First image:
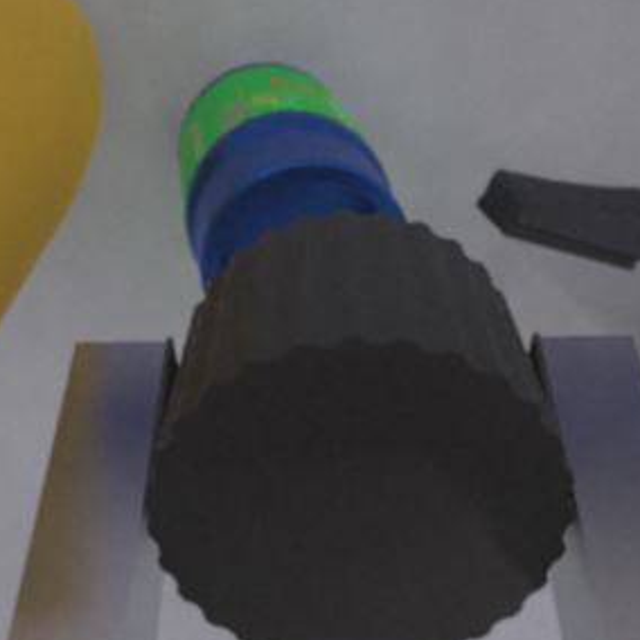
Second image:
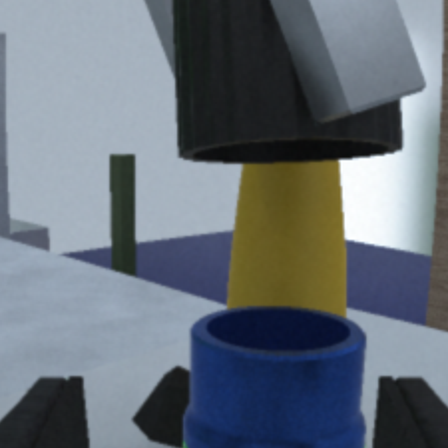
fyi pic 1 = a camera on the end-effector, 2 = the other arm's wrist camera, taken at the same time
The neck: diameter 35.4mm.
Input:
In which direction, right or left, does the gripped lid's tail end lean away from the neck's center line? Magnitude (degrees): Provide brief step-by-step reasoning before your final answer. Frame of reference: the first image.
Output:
Leading end at [350, 365]
30 mm back along its center line: [358, 518]
If it were straight, that would be at [407, 516]
The difference has a component of 46.7 px left
At about 9.92 px/mm, that's 46.7 / 9.92 = 4.7 mm
Its tail end leans asin(4.7 / 30) = 9° that way, so its leading end points right
Answer: left, 9°
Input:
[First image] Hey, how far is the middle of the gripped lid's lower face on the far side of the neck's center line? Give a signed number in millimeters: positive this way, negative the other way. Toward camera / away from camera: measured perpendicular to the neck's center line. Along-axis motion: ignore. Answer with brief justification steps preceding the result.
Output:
The first image: leading end at [350, 365], neck at [308, 266]
The second image: leading end at [290, 152], neck at [278, 327]
Let g be the gap along the axis, d the offset away from the first image's camera, and s the offset to the right in the first image
s ≈ 0.5 mm
In the first image it looks 13.9 mm out along the axis: 0.44 g + 0.9 d = 13.9
In the second image it looks 33.3 mm out along the axis: 0.96 g - 0.2 d - 0.21 s = 33.3
Solving: g = 34.5 mm, d = -1.4 mm
Answer: -1.4
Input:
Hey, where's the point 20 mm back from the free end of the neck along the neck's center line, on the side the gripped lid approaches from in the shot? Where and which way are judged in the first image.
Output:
[329, 323]
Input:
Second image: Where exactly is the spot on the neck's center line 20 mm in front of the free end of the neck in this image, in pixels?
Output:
[281, 228]
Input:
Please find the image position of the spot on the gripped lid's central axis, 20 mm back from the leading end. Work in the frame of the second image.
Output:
[285, 51]
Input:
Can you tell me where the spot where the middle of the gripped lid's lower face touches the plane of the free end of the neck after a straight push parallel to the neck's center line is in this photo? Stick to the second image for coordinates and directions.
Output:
[285, 327]
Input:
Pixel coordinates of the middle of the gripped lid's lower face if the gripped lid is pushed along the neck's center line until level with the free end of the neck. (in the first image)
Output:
[308, 258]
